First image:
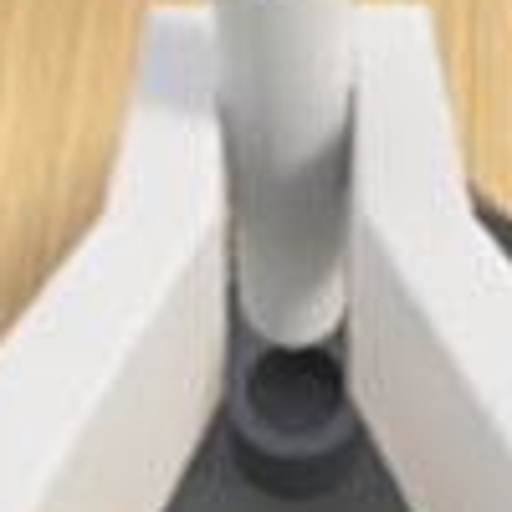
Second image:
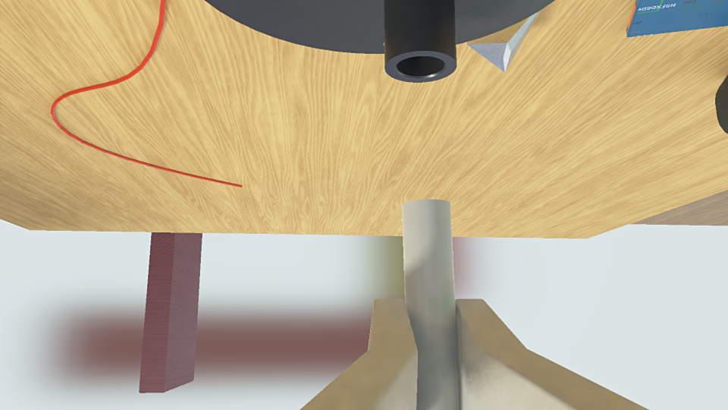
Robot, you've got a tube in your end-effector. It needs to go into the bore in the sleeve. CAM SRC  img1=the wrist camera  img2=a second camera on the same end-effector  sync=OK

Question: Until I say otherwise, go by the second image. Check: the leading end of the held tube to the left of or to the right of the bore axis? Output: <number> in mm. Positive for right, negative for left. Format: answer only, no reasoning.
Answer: 1
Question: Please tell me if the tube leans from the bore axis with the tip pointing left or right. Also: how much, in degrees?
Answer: Left, 1°
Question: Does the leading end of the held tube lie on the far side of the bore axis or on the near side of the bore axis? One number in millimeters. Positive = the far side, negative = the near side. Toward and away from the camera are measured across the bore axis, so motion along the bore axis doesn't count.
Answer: -1
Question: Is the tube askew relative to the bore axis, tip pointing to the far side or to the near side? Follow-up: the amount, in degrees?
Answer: Near side, 2°
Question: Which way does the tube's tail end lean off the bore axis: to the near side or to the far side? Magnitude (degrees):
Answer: Far side, 2°
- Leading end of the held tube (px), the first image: [293, 295]
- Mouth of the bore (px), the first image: [296, 386]
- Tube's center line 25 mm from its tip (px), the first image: [288, 186]
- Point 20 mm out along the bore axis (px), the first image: [297, 325]
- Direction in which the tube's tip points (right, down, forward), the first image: [0.02, 0.48, 0.88]
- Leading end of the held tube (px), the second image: [426, 204]
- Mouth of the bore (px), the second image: [420, 67]
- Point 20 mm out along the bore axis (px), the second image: [422, 154]
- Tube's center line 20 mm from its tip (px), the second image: [430, 301]
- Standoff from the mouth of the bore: 31 mm
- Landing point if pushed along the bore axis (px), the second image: [423, 66]
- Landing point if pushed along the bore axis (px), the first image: [292, 393]
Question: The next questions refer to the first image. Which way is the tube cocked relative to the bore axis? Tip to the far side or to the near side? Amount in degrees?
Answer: Near side, 1°
